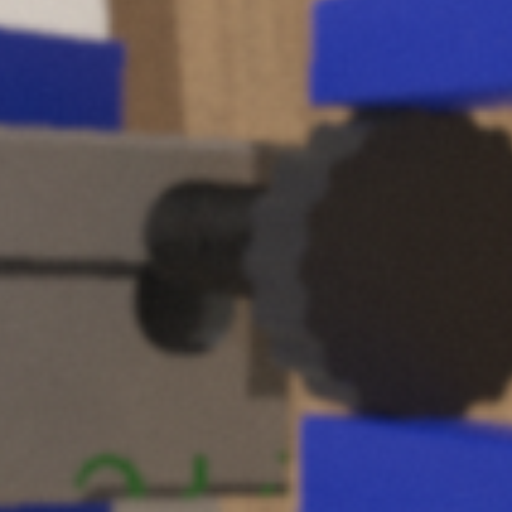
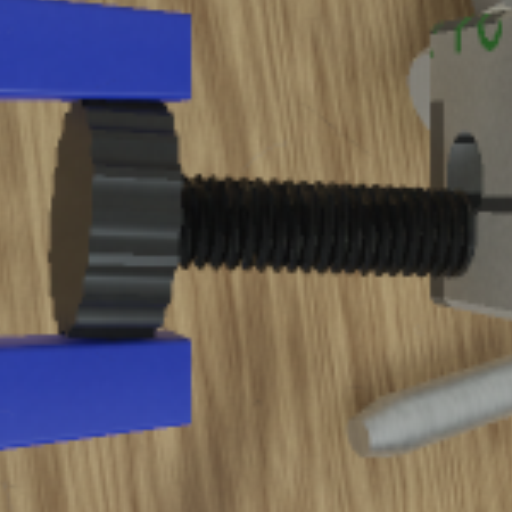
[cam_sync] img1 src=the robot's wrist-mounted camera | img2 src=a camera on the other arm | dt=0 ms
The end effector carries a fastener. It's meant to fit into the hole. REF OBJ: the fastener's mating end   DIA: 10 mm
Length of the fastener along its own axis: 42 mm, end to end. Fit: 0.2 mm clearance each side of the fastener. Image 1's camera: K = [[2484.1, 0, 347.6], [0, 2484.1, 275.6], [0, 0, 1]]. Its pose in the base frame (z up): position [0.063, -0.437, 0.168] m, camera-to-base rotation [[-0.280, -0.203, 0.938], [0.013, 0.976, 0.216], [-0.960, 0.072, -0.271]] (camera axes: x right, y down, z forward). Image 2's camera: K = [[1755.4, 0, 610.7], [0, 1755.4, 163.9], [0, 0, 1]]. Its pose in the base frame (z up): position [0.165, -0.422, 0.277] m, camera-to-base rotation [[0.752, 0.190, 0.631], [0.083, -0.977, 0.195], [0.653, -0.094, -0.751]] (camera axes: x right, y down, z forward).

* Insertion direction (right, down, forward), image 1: [-0.50, -0.02, 0.87]
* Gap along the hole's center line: 0.4 mm
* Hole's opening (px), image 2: (464, 178)
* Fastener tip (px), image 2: (460, 233)
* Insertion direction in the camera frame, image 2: [0.89, 0.00, 0.45]
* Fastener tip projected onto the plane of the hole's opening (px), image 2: (464, 233)
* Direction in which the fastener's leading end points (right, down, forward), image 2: [0.89, 0.06, 0.45]
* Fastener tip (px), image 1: (189, 232)

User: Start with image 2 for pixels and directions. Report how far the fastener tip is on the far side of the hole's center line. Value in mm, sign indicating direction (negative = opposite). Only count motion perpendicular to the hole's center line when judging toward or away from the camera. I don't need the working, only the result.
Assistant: 0.2

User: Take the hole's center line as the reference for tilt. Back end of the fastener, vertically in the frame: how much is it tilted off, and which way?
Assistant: 3°, up

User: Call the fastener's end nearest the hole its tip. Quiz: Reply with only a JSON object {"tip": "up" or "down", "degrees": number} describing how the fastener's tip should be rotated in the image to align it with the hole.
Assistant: {"tip": "up", "degrees": 3}
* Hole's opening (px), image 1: (185, 300)
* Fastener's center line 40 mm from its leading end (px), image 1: (426, 266)
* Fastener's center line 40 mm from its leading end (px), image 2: (85, 217)
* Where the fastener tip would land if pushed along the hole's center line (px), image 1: (187, 232)

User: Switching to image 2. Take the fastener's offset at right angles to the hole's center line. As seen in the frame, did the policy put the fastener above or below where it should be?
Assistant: Below

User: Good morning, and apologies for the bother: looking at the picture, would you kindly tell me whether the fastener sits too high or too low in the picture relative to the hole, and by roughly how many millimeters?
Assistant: Too low, by 6.0 mm
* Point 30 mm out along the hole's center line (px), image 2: (190, 180)
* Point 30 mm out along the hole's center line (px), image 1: (354, 310)
